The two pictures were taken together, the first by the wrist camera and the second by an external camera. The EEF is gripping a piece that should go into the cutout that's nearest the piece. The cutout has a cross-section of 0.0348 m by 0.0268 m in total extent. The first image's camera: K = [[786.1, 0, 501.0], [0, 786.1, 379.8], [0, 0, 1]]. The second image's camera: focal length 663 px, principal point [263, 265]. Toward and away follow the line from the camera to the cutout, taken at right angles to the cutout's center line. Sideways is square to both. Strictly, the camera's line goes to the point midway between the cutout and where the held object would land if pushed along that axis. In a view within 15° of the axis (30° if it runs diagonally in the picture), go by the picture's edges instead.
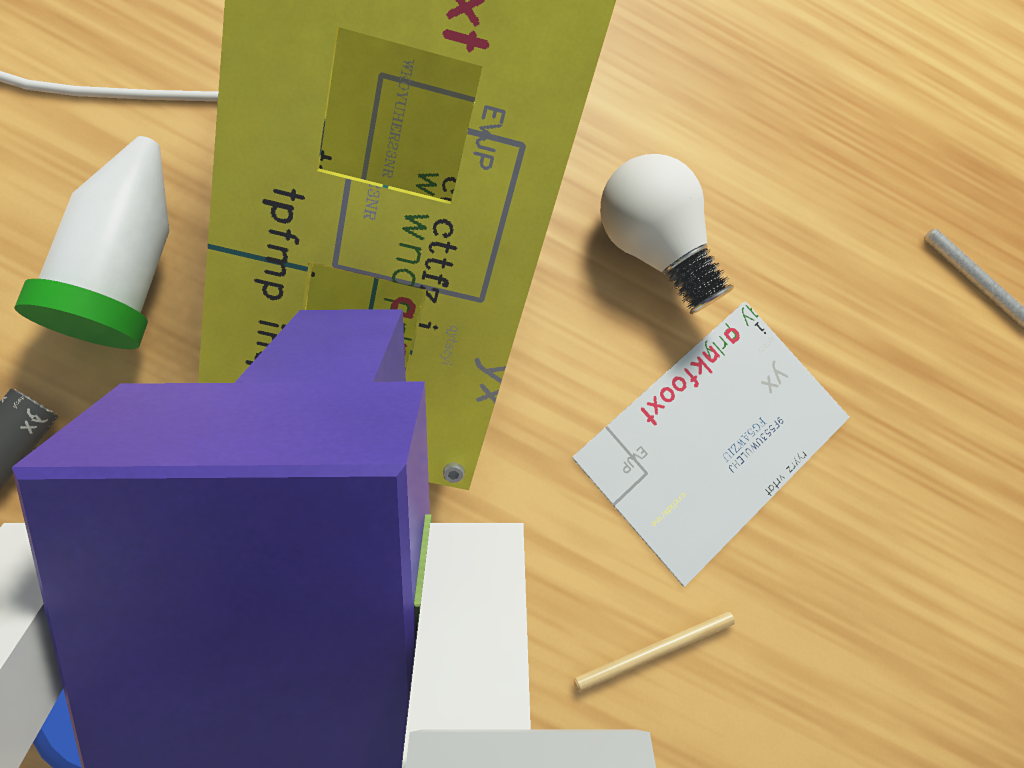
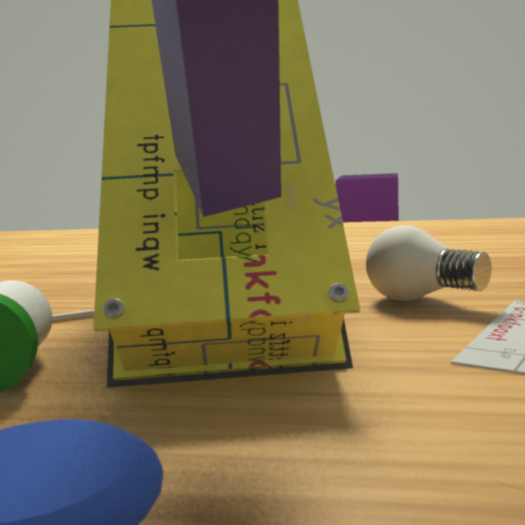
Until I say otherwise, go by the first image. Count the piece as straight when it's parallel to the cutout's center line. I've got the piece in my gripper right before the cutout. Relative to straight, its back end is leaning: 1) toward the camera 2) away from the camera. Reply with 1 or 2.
1
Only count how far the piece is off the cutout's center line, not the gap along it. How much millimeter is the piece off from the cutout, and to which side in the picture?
2.4 mm to the right
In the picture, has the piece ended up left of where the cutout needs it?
No
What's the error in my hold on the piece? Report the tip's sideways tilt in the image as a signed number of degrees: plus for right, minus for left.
3°
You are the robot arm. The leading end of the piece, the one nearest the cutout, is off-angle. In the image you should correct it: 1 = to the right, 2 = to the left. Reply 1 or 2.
2
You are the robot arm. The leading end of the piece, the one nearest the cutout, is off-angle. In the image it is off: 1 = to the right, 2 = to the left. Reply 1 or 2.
1
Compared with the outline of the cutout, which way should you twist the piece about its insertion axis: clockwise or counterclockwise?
Twist it clockwise.
